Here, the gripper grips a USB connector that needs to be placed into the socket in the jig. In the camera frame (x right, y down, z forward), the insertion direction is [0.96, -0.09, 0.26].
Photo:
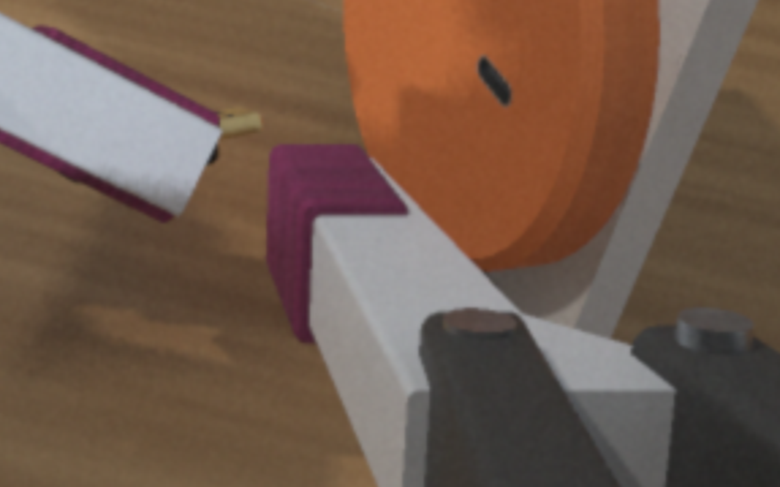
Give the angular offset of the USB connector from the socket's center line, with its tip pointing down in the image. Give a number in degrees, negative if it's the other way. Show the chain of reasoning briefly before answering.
Tip at (250, 119)
10 mm back along its center line: (174, 134)
If it were straight, that would be at (173, 125)
The difference has a component of 9.0 px down in the image
At about 8.24 px/mm, that's 9.0 / 8.24 = 1.1 mm
Its back end leans asin(1.1 / 10) = 6° that way, so its tip points up in the image
=> -6
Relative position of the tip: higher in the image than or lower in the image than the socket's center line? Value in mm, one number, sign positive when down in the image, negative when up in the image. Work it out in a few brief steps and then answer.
Tip at (250, 119), socket at (494, 81)
Gap along the axis ≈ 34.9 mm
Pushed straight in, it lands at (502, 97)
Its miss has a component of 16.7 px down in the image
Scale that way ≈ 7.71 px/mm
Offset = 16.7 / 7.71 = 2.2 mm
=> 2.2
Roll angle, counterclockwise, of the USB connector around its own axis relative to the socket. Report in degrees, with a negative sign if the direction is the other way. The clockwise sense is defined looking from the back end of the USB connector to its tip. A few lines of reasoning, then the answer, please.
Across its tip, its midline runs from (249, 109) to (252, 128)
Matched to the socket, that would run from (251, 110) to (250, 127)
So it's rolled about 30° counterclockwise
=> 30
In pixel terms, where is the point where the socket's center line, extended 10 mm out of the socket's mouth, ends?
(425, 86)
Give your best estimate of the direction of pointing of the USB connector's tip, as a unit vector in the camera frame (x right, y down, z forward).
[0.95, -0.20, 0.23]
